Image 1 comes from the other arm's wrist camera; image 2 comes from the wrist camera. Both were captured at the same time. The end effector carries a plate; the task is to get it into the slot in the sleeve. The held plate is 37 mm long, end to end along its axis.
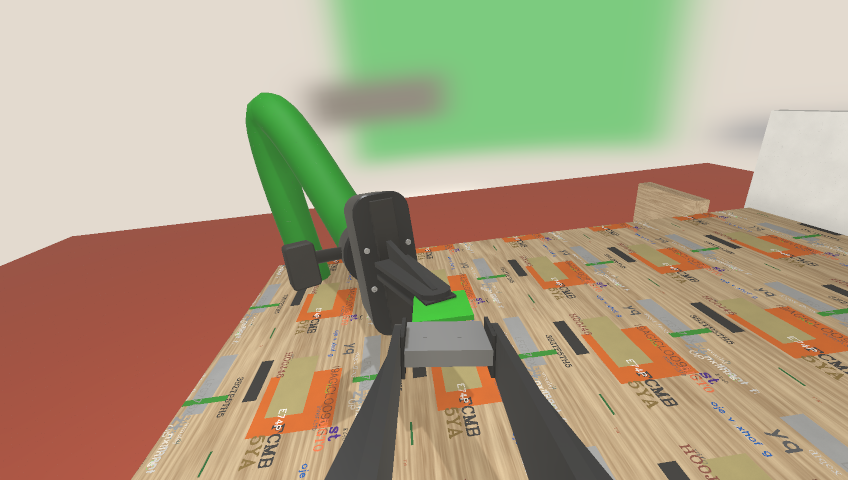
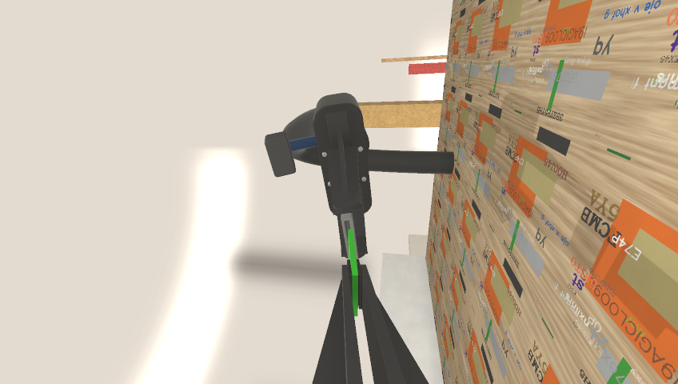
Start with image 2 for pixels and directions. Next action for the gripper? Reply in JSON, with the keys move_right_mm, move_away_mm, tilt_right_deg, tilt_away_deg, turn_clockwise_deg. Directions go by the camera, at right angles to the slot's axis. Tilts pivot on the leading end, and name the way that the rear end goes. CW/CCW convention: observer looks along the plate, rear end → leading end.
{"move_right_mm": 0.1, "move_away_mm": 0.0, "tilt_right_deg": 0, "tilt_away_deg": 0, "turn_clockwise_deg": -7}
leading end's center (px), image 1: [443, 321]
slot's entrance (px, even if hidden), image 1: [444, 328]
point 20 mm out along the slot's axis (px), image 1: [441, 311]
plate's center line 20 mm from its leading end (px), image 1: [441, 305]
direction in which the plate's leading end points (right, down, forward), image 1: [0.01, 0.18, -0.98]
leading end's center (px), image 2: [350, 248]
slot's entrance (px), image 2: [350, 240]
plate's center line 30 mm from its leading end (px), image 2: [354, 286]
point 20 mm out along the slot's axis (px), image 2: [352, 261]
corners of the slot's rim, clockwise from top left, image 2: [344, 221], [349, 220], [355, 257], [350, 257]
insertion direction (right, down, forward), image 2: [-0.02, -0.48, 0.88]
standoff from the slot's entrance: 8 mm
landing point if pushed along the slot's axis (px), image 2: [350, 240]
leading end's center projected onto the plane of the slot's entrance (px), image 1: [444, 328]
